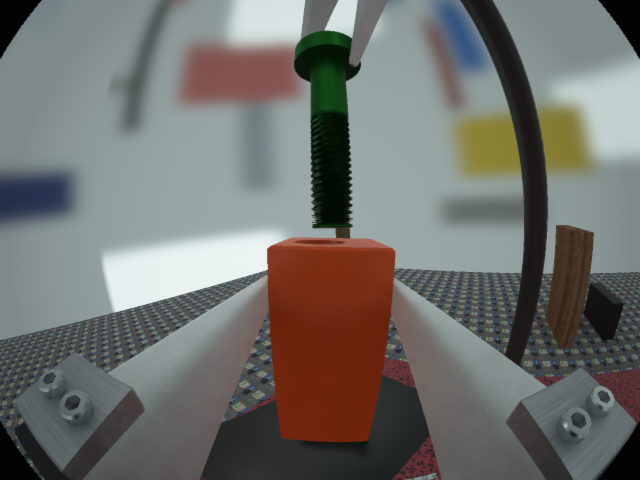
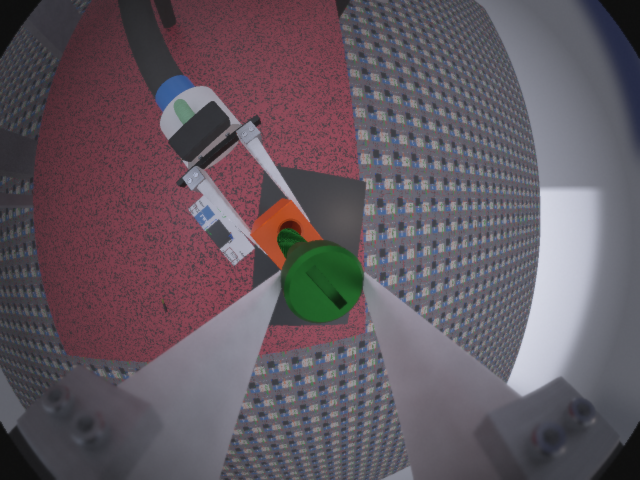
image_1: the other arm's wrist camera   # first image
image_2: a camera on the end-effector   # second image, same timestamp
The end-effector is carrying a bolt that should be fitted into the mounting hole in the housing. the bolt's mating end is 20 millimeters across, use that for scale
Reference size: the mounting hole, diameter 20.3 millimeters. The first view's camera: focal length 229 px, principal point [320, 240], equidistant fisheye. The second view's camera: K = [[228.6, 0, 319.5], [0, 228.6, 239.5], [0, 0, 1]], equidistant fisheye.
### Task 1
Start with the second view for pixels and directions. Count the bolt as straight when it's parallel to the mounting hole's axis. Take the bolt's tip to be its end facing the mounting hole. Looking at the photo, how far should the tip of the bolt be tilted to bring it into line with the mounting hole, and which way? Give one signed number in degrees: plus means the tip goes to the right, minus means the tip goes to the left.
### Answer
3.2°

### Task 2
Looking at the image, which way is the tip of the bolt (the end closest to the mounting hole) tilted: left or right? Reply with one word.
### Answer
left

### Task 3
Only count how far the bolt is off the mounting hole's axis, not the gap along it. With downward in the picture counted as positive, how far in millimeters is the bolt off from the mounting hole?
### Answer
+5 mm

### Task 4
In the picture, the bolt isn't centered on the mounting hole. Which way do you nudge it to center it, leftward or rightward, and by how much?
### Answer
Rightward, 3 mm

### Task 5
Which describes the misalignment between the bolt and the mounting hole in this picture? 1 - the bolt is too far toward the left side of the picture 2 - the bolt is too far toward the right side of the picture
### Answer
1
